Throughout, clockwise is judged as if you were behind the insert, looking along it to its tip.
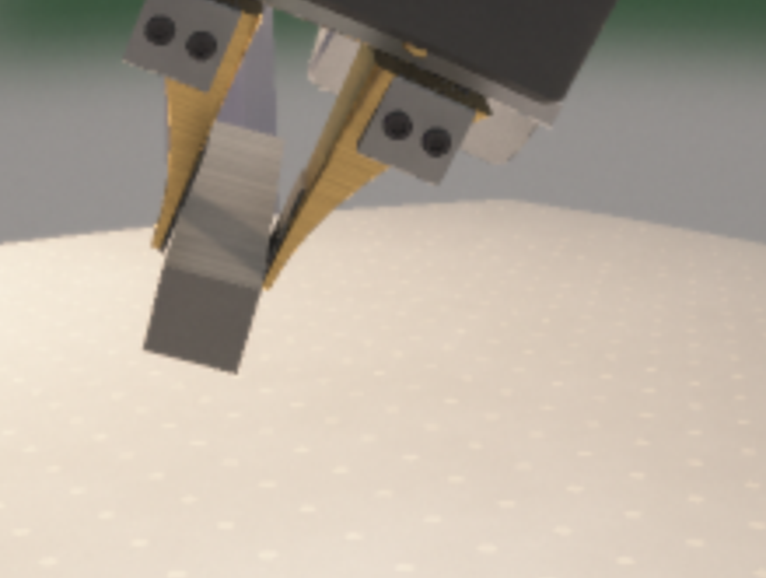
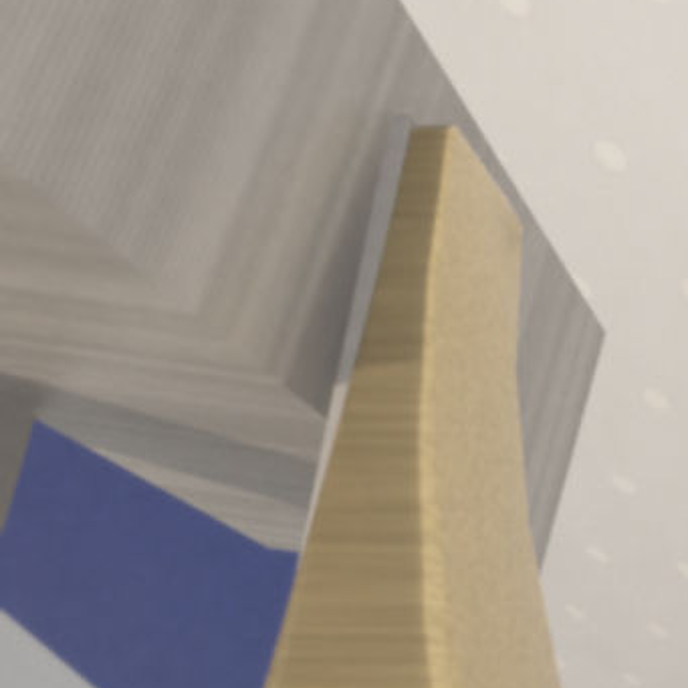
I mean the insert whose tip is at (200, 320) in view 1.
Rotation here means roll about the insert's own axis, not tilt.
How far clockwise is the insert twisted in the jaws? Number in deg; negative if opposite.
8
